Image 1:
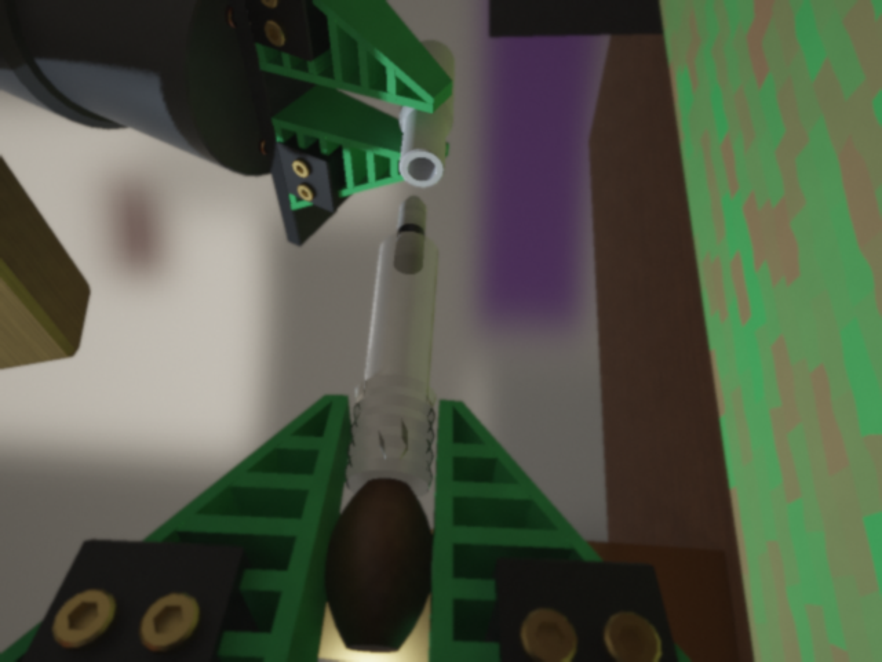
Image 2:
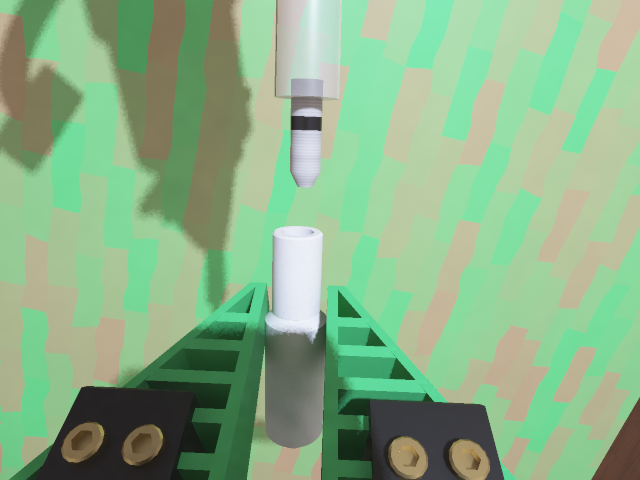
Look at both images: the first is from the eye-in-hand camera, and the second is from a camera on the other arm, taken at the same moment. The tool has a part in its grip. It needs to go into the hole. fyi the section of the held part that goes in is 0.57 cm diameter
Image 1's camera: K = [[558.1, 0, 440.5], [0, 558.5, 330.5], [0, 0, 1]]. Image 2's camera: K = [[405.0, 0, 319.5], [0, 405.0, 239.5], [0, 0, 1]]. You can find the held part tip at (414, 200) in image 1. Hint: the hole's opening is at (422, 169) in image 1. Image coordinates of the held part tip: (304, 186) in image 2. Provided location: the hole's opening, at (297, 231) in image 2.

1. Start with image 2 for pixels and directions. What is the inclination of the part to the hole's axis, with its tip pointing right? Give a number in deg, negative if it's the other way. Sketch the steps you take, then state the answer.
Tip at (304, 186)
20 mm back along its center line: (307, 72)
If it were straight, that would be at (307, 72)
The difference has a component of 0.0 px right
At about 5.71 px/mm, that's 0.0 / 5.71 = 0.0 mm
Its tail end leans asin(0.0 / 20) = 0° that way
Answer: 0
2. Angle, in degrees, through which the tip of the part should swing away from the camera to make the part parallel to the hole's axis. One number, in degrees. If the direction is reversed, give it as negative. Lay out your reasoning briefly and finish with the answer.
If it were straight, the part would be seen about 82° from end-on
It's seen about 82° from end-on
Its tail end leans 82 - 82 = 0°
Answer: 0
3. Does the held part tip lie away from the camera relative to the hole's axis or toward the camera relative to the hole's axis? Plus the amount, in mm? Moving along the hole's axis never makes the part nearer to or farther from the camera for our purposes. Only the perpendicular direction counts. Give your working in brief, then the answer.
Image 2: tip at (304, 186), hole at (297, 231)
Image 1: tip at (414, 200), hole at (422, 169)
Let g be the gap along the axis, d the offset away from image 2's camera, and s the offset to the right in image 2
s ≈ 1.2 mm
In image 2 it looks 8.5 mm out along the axis: 0.97 g + 0.25 d = 8.5
In image 1 it looks -1.1 mm across the axis (right is positive): 0.99 d + 0.13 s = -1.1
Solving: g = 9.1 mm, d = -1.3 mm
Answer: Toward, 1.3 mm
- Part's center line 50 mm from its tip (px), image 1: (394, 407)
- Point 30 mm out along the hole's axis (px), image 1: (413, 268)
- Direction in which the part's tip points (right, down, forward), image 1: [0.03, -0.79, 0.61]
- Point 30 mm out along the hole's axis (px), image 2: (300, 67)
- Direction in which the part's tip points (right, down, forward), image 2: [-0.03, 0.96, 0.27]
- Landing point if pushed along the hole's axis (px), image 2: (303, 233)
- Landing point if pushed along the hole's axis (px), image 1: (416, 173)
